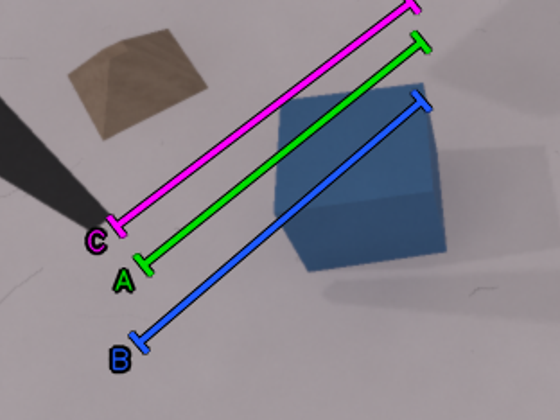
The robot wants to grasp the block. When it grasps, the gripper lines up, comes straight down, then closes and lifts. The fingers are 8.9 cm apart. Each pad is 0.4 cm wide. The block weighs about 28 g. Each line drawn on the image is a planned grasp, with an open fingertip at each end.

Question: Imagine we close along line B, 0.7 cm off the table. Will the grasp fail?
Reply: Yes
